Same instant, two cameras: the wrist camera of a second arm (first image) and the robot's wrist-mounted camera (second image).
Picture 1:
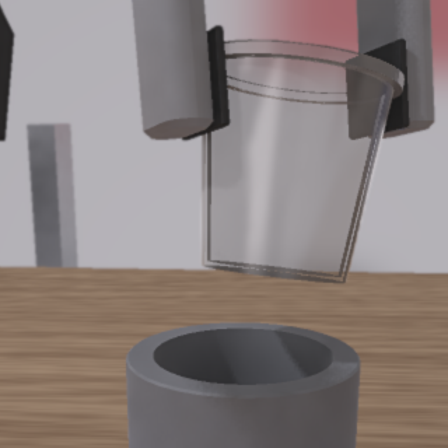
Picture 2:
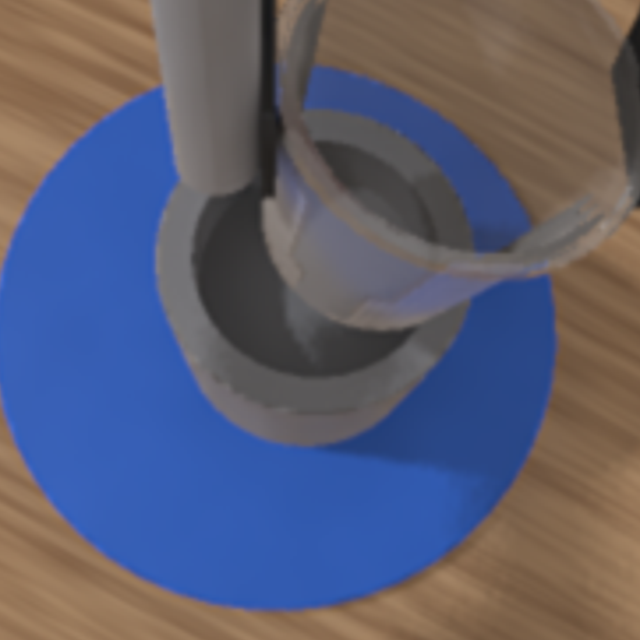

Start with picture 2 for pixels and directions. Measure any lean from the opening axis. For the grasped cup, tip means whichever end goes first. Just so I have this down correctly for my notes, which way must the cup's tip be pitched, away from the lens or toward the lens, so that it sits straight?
Away
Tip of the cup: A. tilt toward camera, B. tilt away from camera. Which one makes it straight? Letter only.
B
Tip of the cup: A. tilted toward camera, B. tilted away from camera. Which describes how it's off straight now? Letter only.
A
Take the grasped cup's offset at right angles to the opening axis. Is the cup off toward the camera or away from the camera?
away from the camera
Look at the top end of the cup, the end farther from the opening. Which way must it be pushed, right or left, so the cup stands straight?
Left
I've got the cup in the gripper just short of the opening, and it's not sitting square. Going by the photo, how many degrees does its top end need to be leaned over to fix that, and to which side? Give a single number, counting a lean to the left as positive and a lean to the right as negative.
8°
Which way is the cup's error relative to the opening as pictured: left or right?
Right
